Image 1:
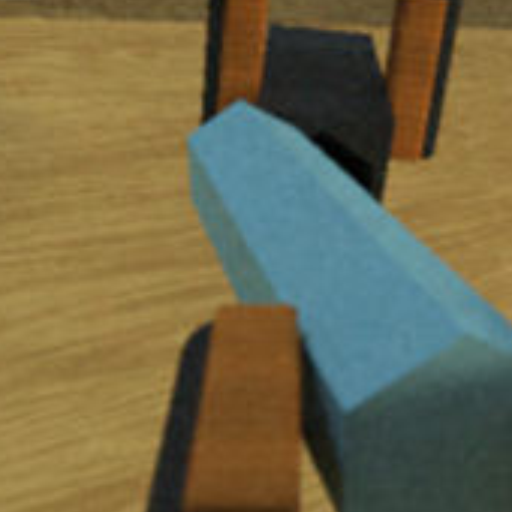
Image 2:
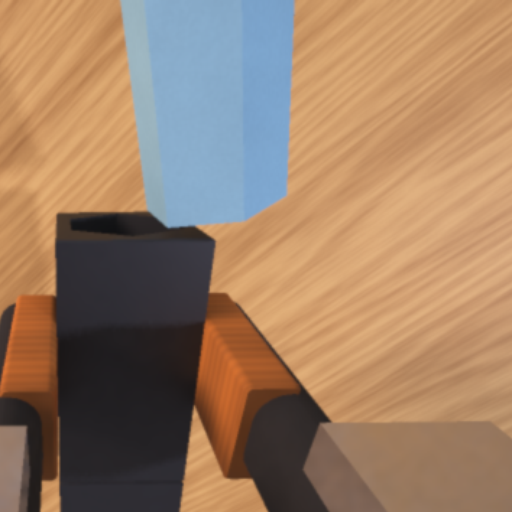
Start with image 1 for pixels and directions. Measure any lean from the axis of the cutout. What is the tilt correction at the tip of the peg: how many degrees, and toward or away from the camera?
7° toward the camera

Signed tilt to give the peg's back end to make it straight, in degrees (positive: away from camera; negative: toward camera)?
+7°

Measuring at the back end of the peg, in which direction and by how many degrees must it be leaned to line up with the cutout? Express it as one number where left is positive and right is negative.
+13°

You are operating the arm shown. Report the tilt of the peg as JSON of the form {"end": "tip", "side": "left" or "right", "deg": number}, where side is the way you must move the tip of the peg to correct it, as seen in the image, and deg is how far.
{"end": "tip", "side": "right", "deg": 13}

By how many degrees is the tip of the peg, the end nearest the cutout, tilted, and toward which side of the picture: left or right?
13° to the left

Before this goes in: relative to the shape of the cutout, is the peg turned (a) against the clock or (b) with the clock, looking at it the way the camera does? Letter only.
a

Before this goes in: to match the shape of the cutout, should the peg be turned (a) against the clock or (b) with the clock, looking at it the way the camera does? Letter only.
b

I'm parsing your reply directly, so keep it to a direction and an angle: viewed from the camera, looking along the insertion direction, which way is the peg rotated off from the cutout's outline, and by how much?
counterclockwise 7°

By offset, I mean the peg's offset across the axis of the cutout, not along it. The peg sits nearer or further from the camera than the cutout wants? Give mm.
Nearer, 7.0 mm.

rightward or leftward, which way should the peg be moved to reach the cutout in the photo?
rightward

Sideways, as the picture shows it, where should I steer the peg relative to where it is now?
Further right
